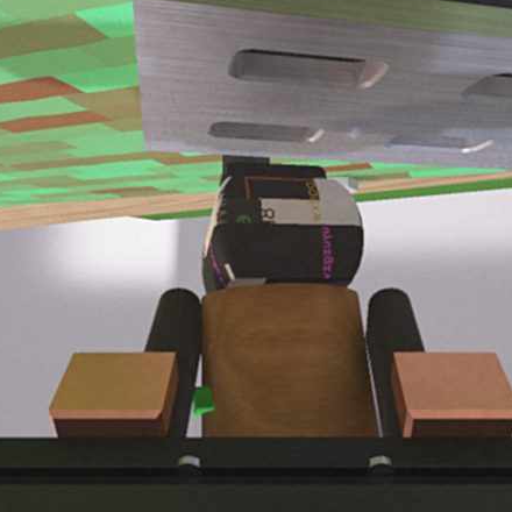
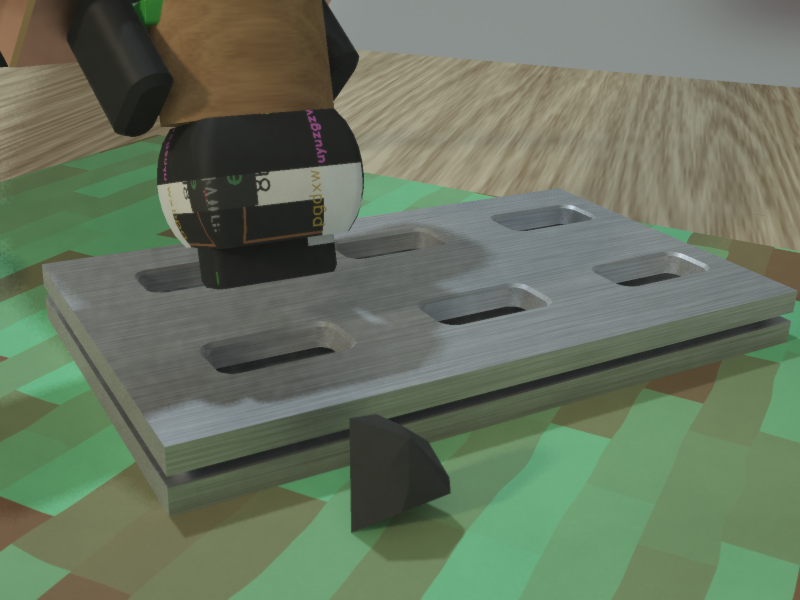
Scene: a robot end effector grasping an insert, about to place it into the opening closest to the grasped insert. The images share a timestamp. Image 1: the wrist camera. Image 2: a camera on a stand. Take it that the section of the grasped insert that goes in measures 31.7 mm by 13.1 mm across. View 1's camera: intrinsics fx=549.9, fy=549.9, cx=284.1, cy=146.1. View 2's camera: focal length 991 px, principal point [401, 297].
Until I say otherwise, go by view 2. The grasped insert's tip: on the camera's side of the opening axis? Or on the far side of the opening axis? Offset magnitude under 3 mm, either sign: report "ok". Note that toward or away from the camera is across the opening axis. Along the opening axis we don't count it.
far side
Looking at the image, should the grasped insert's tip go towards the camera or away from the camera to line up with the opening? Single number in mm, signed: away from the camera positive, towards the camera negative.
-6
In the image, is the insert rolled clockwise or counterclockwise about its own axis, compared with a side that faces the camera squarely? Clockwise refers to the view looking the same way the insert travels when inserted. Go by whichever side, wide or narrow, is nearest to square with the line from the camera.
counterclockwise
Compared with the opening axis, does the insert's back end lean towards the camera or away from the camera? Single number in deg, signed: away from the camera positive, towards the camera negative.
+17
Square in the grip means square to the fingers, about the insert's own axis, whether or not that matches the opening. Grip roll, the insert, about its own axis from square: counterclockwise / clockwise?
clockwise
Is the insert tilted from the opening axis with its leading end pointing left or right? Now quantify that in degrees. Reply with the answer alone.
right, 6°
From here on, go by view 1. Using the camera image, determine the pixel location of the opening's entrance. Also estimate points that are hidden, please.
[265, 132]
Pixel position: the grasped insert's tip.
[272, 173]
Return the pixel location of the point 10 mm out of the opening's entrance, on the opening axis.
[265, 162]
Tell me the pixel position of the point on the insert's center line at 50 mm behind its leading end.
[285, 341]
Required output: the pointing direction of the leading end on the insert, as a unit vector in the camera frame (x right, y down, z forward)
[-0.08, -0.84, 0.54]
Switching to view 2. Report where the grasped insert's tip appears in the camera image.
[271, 279]
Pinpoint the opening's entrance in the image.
[278, 345]
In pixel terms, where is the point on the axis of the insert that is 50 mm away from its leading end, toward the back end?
[244, 69]
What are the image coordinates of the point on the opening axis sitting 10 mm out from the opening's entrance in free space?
[278, 308]
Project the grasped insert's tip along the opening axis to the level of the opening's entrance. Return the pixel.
[271, 335]
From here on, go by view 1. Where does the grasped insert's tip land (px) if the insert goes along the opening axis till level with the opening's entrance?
[272, 127]
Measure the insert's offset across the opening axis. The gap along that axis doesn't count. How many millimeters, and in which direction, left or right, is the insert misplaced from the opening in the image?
2 mm, right
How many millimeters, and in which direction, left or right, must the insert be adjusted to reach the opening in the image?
2 mm, left
